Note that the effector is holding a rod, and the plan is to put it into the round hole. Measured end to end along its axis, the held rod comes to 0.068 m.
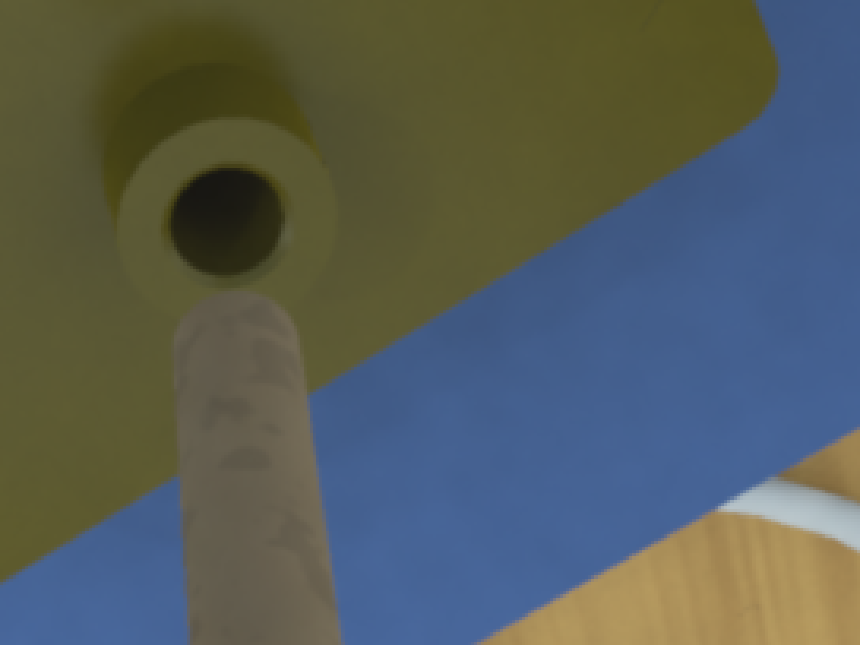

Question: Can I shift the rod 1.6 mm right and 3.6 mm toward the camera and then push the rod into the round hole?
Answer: No. That move goes the wrong way. Swing the rod's rear end 6 deg right and 3 deg away from the camera, pivoting on its tip. Shift the rod 1.6 mm right and 3.6 mm away from the camera. Then guide it straight in.
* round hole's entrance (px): (228, 227)
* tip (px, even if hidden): (235, 343)
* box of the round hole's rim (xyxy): [170, 171, 285, 280]
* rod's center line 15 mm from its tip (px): (250, 499)
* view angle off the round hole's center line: 28 deg
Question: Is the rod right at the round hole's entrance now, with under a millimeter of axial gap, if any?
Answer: no
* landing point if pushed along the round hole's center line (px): (186, 181)
